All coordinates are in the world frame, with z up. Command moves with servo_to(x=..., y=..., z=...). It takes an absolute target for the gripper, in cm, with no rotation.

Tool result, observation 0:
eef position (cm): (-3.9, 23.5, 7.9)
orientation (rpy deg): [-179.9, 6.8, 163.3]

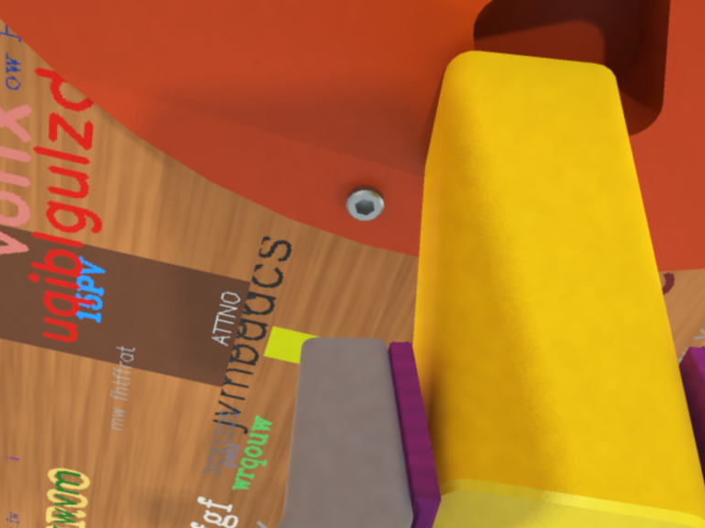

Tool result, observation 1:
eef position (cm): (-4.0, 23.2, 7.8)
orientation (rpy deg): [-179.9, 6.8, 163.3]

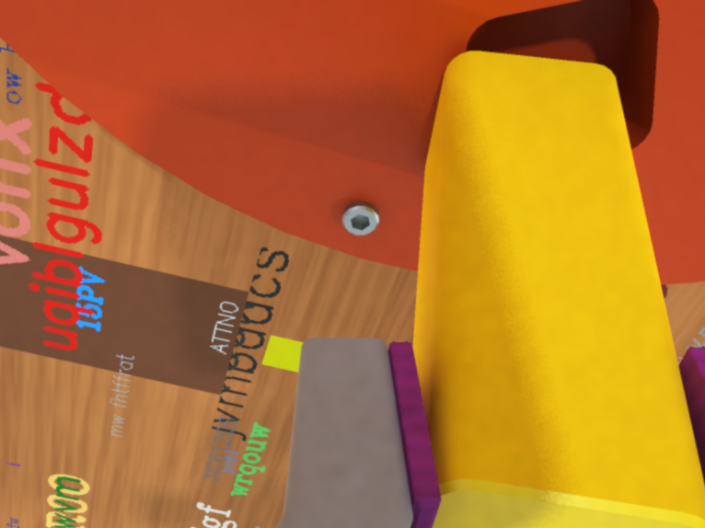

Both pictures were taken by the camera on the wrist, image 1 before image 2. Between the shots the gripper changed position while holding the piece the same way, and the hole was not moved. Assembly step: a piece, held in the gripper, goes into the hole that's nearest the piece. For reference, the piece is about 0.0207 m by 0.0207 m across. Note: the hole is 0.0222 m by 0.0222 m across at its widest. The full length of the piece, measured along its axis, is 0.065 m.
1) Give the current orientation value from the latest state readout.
[-179.9, 6.8, 163.3]

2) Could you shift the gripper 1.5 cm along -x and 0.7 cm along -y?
servo_to(x=-5.5, y=22.5, z=7.8)

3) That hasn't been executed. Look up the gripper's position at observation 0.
(-3.9, 23.5, 7.9)
